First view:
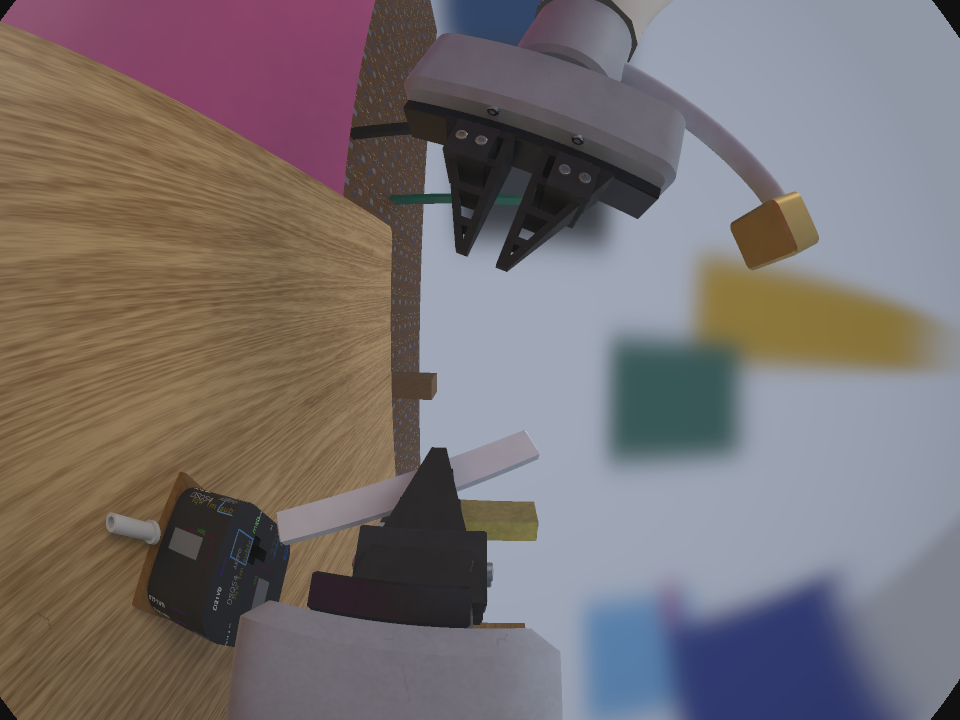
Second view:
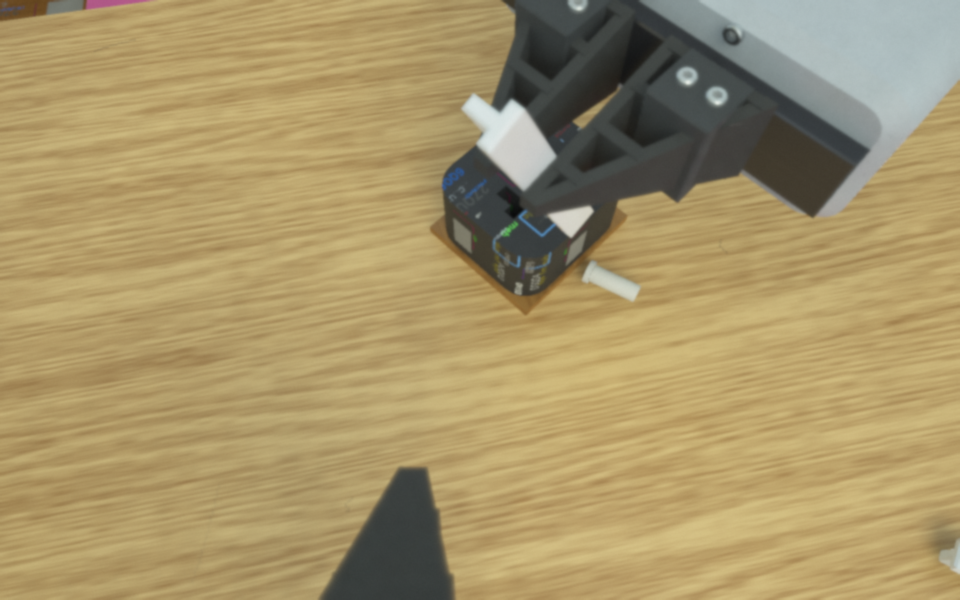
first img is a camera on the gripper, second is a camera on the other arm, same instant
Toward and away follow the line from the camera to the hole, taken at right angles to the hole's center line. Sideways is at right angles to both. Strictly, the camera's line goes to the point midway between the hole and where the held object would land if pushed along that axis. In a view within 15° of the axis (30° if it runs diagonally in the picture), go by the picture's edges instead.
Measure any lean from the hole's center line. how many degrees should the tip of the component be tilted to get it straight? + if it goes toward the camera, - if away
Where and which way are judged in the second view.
+22°
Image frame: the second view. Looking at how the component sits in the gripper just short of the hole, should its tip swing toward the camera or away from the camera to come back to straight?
Its tip should swing 22° toward the camera.
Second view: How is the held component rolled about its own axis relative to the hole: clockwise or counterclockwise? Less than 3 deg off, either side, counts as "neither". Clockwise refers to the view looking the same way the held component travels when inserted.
neither
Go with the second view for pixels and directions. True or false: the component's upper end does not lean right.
true
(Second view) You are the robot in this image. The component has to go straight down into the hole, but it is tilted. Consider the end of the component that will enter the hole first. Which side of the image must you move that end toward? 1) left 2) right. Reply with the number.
1
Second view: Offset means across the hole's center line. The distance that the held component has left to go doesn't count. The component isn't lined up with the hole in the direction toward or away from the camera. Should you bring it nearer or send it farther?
Farther
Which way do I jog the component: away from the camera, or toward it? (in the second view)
away
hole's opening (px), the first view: (258, 553)
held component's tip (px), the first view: (283, 533)
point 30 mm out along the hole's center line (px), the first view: (324, 569)
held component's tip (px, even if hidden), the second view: (569, 214)
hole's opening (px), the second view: (513, 199)
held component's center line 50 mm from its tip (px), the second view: (531, 169)
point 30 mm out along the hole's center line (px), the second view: (517, 146)
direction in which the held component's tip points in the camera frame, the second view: [0.31, 0.10, 0.95]
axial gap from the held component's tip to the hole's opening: 25 mm
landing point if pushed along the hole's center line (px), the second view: (561, 254)
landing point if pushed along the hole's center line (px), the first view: (226, 517)
